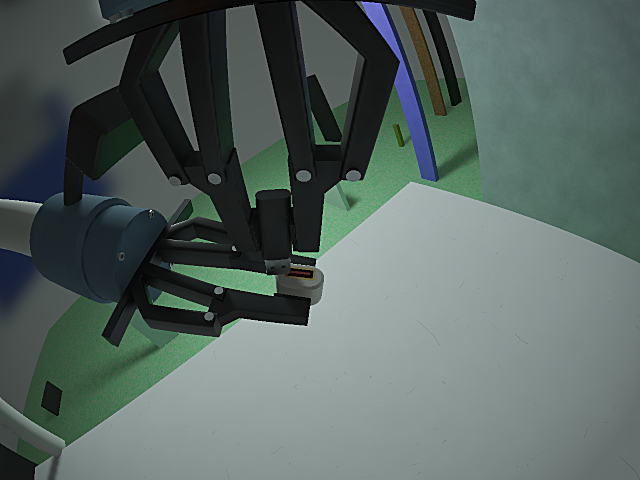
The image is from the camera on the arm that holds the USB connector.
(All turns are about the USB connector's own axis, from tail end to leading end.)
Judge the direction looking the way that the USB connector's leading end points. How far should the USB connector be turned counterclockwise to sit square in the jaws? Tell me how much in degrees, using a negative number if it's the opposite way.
-11

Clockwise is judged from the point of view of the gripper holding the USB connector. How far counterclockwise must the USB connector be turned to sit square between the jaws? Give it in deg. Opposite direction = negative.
-11

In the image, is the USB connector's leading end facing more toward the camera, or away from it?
away
